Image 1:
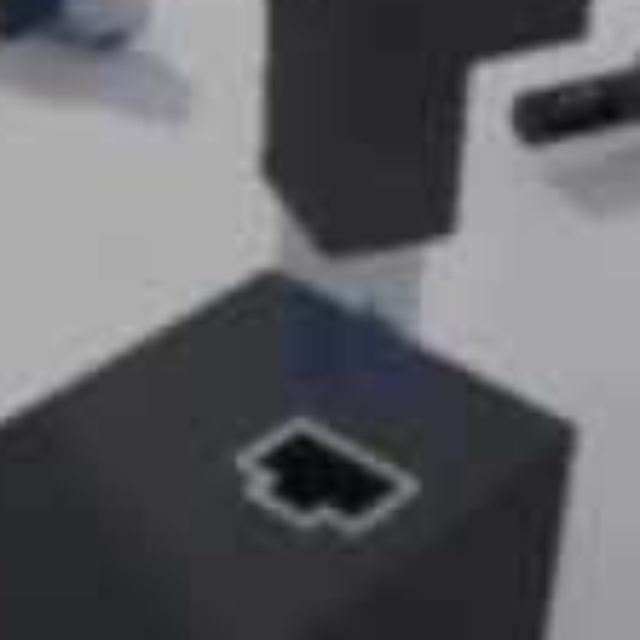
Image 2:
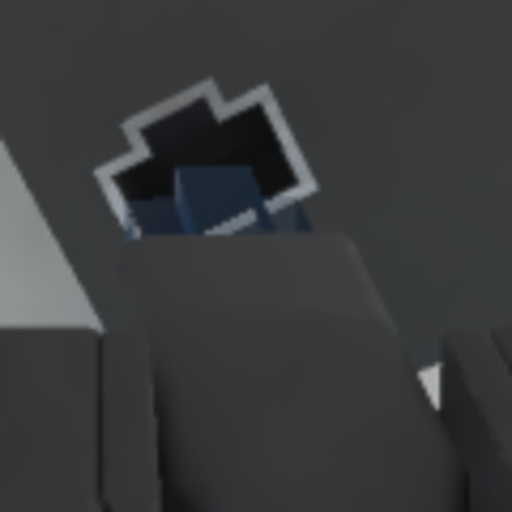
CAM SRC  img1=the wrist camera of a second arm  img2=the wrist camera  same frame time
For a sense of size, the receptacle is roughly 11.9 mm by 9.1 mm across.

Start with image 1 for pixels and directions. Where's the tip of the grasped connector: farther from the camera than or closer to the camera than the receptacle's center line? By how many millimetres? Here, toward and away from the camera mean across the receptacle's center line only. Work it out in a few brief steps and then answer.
Image 1: tip at (347, 362), receptacle at (327, 474)
Image 2: tip at (210, 244), receptacle at (206, 180)
Let g be the gap along the axis, d the offset away from image 1's camera, and s the offset to the right in image 1
s ≈ 1.0 mm
In image 1 it looks 9.3 mm out along the axis: 0.78 g + 0.63 d = 9.3
In image 2 it looks -0.9 mm across the axis (right is positive): 0.76 d - 0.65 s = -0.9
Solving: g = 12.2 mm, d = -0.3 mm
So: 0.3 mm closer

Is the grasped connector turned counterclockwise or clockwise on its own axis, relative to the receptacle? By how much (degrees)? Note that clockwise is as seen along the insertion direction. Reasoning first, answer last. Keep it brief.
Across its tip, its midline runs from (297, 372) to (396, 353)
Matched to the receptacle, that would run from (312, 384) to (381, 341)
So it's rolled about 27° clockwise
So: 27 degrees clockwise
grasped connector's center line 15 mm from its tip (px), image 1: (356, 207)
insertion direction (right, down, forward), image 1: [-0.08, 0.81, 0.57]
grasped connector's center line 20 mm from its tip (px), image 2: (245, 349)
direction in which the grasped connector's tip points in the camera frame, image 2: [-0.06, -0.42, 0.91]
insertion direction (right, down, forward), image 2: [-0.04, -0.41, 0.91]
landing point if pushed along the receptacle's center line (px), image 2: (196, 191)
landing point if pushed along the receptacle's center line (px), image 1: (338, 477)

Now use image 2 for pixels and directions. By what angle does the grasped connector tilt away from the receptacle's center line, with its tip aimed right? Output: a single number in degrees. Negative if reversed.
-1
